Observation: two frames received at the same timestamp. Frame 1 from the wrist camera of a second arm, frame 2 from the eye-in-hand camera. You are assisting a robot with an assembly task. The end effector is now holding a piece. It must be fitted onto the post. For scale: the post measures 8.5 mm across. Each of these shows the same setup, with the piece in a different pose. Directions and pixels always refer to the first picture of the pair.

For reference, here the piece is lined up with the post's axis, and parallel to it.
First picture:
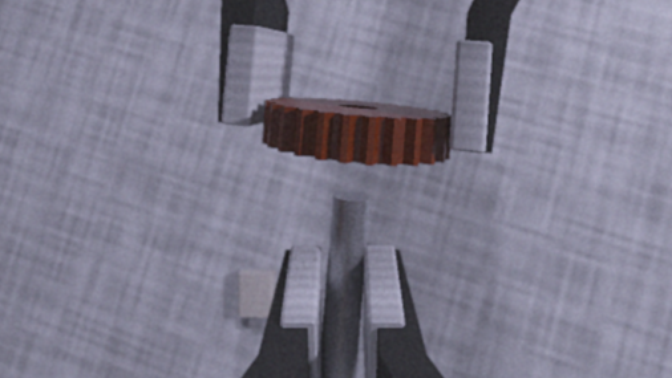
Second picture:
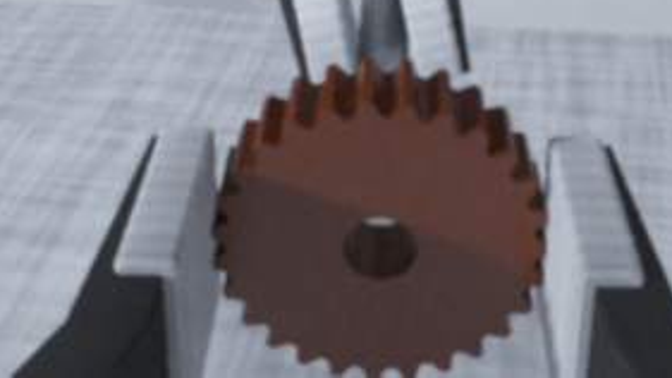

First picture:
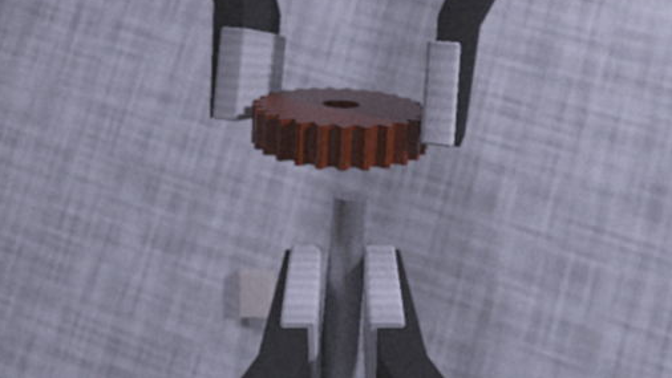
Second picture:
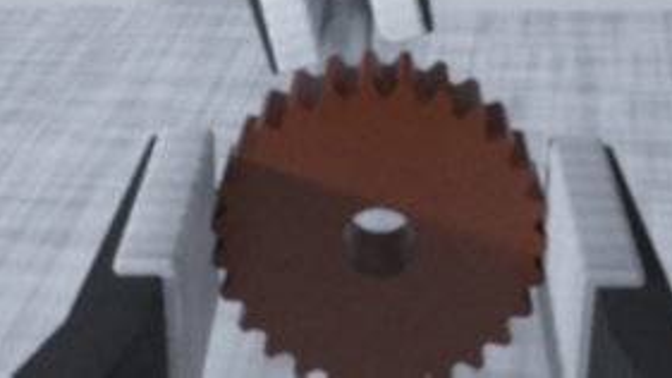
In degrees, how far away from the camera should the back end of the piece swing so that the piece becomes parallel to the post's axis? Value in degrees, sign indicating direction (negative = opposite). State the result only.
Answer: +8

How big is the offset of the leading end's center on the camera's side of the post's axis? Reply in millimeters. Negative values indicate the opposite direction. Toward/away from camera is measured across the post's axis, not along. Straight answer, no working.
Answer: -8.3
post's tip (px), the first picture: (351, 196)
